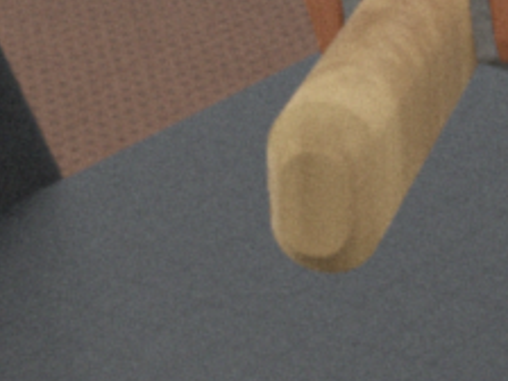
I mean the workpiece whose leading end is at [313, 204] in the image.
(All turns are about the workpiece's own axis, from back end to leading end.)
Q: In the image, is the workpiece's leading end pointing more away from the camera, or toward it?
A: toward

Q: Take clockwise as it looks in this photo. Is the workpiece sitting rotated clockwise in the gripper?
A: yes

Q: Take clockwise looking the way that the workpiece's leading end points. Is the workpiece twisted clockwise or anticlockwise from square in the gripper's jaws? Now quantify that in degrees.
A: anticlockwise, 12°

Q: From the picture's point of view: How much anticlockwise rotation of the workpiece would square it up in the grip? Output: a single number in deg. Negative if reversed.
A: 12
